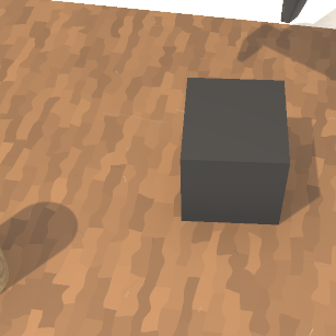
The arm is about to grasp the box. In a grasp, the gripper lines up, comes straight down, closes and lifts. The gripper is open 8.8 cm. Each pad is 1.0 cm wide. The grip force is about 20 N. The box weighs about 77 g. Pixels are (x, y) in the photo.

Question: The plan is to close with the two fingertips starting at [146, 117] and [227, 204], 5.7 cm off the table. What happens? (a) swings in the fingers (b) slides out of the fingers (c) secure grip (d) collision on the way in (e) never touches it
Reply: b
